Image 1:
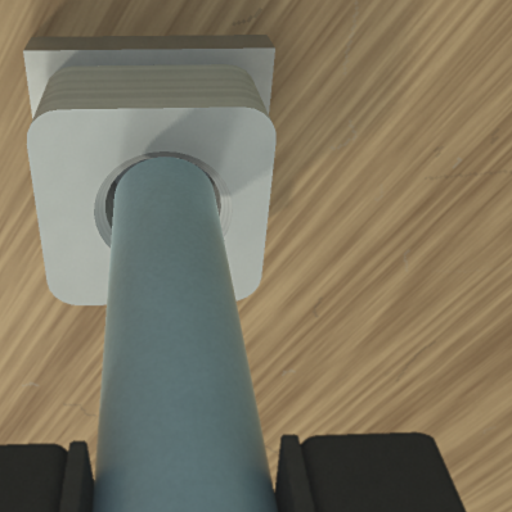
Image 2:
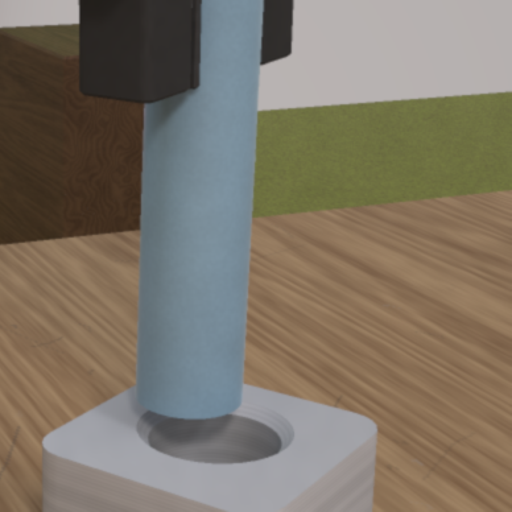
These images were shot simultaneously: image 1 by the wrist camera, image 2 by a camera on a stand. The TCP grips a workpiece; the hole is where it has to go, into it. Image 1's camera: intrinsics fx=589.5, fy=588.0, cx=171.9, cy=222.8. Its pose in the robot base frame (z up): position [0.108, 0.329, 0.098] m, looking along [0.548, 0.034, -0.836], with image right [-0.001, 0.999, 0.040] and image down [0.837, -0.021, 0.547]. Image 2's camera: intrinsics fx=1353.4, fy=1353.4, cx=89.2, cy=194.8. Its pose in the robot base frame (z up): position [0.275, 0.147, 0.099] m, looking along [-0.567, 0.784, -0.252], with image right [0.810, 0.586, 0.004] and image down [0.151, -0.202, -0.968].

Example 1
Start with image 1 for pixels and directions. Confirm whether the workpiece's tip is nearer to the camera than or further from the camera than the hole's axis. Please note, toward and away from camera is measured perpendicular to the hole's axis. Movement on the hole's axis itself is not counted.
nearer
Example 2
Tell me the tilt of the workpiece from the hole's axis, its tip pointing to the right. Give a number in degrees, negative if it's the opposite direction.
0
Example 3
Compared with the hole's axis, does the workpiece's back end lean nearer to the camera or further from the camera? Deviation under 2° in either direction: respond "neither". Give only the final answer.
neither
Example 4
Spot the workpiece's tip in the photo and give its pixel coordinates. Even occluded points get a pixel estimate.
(164, 201)
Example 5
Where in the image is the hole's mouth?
(163, 213)
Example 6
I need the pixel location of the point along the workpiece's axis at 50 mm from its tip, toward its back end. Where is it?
(179, 441)
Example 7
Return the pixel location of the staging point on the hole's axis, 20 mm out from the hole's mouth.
(167, 278)
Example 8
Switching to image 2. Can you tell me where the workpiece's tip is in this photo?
(188, 396)
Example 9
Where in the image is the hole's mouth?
(214, 428)
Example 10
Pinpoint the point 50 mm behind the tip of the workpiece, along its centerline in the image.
(200, 108)
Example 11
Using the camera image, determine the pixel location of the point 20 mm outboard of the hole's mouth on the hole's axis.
(218, 317)
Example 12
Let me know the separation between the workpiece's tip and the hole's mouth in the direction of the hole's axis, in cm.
0.44 cm
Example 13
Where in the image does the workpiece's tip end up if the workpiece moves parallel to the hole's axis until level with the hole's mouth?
(188, 420)
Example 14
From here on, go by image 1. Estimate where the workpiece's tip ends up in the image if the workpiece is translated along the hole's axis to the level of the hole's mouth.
(164, 189)
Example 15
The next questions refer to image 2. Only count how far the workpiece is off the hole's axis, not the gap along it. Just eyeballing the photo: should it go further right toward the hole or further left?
It should go further right.
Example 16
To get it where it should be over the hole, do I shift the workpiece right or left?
right
